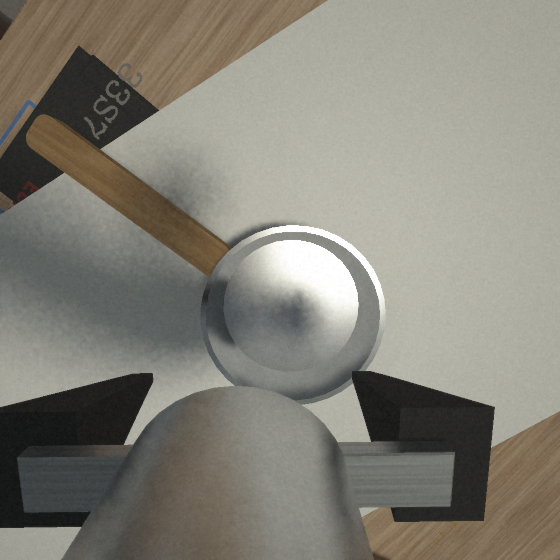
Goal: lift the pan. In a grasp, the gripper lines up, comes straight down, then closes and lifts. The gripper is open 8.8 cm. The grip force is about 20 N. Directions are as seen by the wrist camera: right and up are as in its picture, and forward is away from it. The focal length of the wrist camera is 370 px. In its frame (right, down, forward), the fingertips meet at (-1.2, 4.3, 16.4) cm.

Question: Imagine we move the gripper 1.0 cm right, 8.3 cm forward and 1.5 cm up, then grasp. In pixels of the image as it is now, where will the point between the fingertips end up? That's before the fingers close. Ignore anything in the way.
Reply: (276, 321)

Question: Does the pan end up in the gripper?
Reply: No.

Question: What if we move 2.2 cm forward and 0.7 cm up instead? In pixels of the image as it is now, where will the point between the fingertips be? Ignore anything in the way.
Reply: (256, 349)

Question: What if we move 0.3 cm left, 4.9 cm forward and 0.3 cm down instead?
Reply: (253, 358)

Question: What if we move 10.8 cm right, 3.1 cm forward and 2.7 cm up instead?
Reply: (461, 309)

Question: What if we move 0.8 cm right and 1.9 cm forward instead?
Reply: (272, 366)
